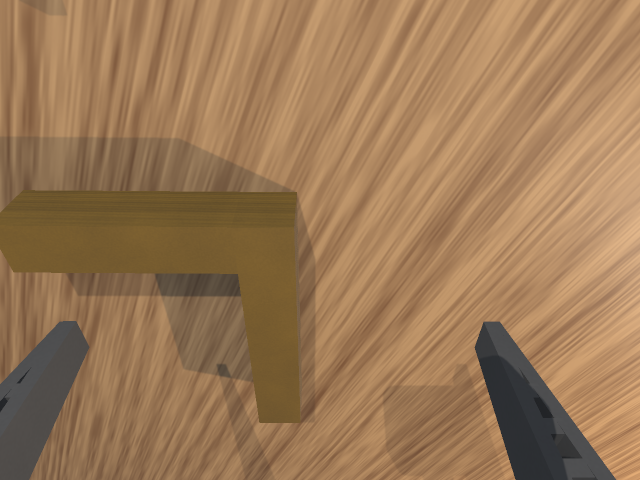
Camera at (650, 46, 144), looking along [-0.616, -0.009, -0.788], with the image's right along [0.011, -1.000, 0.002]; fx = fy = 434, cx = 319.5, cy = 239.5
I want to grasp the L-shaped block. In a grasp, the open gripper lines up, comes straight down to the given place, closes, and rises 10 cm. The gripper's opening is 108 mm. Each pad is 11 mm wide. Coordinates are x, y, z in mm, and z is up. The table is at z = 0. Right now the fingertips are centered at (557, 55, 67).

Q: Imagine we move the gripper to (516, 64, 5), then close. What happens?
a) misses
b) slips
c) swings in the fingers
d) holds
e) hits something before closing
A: d
